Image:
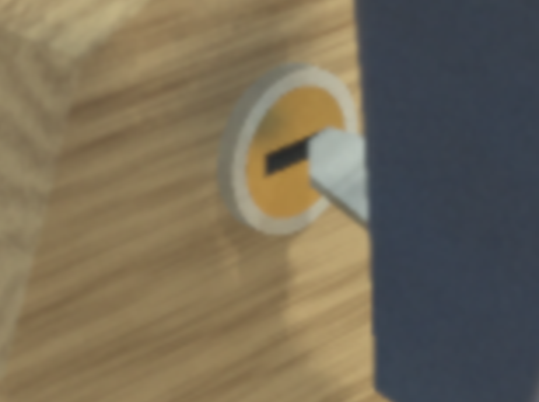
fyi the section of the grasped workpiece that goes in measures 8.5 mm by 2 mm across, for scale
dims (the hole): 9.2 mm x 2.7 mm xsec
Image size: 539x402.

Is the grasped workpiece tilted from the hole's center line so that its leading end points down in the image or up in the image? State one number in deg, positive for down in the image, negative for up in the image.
-15
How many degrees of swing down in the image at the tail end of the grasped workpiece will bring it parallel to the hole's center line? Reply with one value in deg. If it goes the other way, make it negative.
-15
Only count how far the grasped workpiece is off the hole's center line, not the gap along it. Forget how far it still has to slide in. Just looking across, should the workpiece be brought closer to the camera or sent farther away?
farther away
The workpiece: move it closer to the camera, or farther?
Farther
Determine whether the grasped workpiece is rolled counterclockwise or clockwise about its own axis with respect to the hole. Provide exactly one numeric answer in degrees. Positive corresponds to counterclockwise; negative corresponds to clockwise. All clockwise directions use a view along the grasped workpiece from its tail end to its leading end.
20
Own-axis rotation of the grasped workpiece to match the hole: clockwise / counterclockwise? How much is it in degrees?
20° clockwise
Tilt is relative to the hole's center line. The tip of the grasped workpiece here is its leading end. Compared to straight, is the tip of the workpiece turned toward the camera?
Yes
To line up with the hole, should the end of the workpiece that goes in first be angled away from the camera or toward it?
away
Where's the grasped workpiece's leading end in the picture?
(318, 139)
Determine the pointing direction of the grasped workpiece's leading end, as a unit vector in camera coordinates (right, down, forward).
[-0.71, -0.56, 0.44]
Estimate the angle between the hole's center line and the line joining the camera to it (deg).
49
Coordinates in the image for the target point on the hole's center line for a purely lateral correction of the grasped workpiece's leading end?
(318, 160)
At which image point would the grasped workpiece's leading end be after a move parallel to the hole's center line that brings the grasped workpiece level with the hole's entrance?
(297, 131)
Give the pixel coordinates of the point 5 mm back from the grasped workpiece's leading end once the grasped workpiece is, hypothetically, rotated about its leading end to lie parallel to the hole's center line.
(353, 153)
